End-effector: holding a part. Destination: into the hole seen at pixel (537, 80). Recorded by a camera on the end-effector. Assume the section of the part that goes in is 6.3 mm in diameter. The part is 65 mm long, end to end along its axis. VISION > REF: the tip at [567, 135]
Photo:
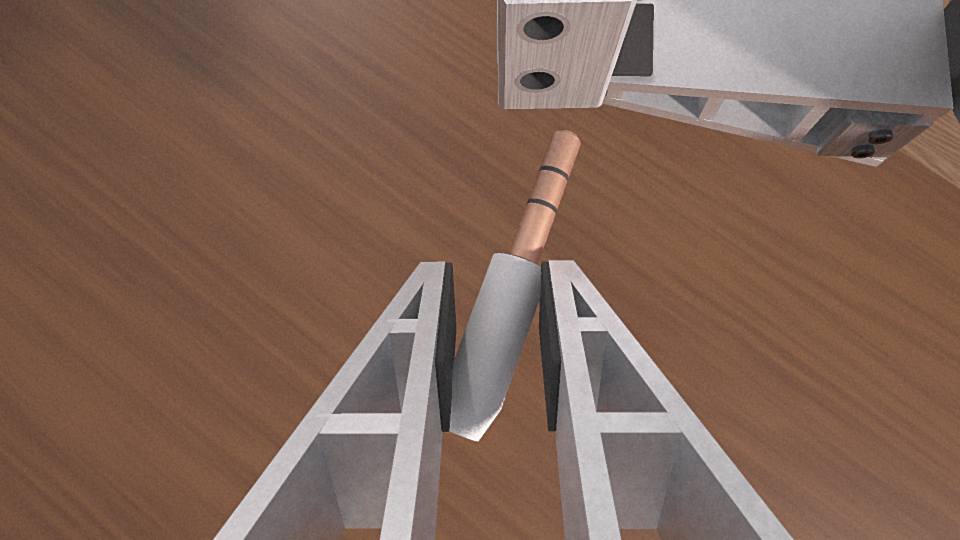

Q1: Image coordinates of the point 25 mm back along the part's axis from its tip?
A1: [528, 242]
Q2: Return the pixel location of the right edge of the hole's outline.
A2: [554, 79]
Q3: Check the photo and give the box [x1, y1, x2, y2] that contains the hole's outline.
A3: [520, 71, 554, 89]
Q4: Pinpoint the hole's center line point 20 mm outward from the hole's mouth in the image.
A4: [540, 176]
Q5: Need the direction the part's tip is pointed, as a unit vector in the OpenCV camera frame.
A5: [0.35, -0.92, 0.20]
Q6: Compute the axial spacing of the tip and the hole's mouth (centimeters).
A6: 0.64
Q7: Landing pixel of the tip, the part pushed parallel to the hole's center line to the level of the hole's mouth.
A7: [566, 107]
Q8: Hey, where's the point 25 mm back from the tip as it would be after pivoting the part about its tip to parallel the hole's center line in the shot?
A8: [572, 249]
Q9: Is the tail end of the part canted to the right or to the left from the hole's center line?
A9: left
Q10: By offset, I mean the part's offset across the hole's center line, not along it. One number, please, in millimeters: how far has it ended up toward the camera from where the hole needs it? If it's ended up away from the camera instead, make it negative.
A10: -12.0 mm
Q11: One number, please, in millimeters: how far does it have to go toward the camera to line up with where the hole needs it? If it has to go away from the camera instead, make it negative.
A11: +12.0 mm
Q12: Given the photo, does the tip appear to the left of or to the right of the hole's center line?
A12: right
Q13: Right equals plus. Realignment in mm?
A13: -5.8 mm
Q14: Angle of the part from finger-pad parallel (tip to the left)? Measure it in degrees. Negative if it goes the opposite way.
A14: -21
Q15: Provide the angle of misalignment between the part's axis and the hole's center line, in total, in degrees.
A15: 21
